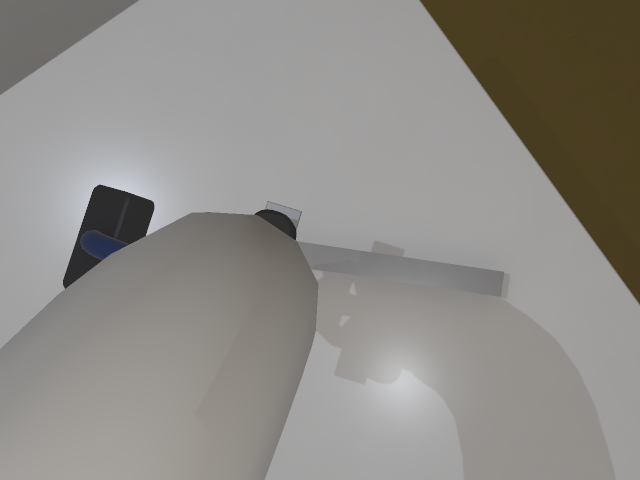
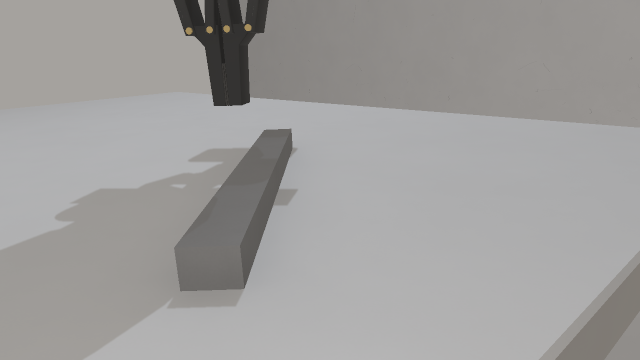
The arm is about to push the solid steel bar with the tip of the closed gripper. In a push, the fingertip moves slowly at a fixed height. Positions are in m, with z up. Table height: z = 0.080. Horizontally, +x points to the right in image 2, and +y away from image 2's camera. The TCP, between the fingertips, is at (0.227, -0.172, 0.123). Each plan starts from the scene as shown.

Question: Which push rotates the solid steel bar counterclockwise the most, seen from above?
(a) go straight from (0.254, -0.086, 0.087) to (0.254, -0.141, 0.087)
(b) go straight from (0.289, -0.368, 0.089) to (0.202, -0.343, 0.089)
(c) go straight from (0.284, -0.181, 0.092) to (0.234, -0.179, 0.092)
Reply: (c)
